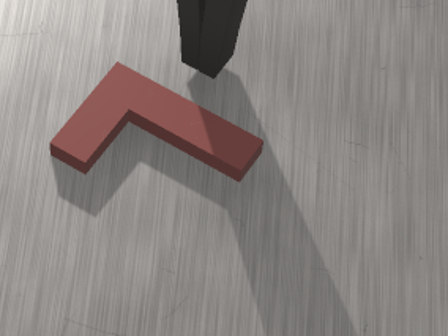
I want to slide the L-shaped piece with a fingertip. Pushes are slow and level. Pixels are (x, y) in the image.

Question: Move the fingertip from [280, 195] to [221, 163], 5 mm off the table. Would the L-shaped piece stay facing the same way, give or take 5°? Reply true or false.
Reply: true
